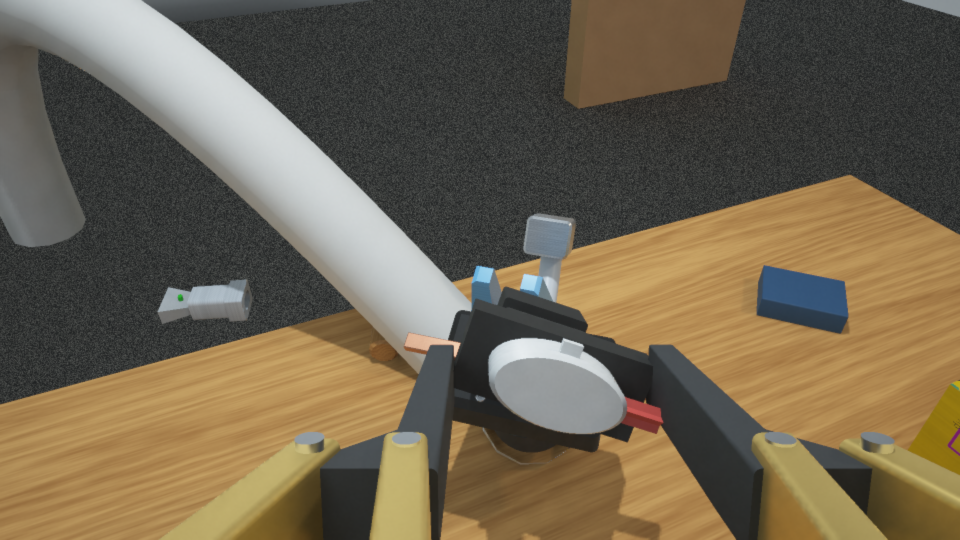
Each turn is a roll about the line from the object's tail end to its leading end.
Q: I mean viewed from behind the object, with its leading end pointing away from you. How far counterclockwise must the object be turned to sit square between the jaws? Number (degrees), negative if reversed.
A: 18
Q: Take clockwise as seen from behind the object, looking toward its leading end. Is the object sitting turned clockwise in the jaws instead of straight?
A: yes
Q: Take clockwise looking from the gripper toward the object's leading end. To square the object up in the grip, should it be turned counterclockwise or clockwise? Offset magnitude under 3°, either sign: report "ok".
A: counterclockwise
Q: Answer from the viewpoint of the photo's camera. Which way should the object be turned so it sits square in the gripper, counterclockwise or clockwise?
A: counterclockwise
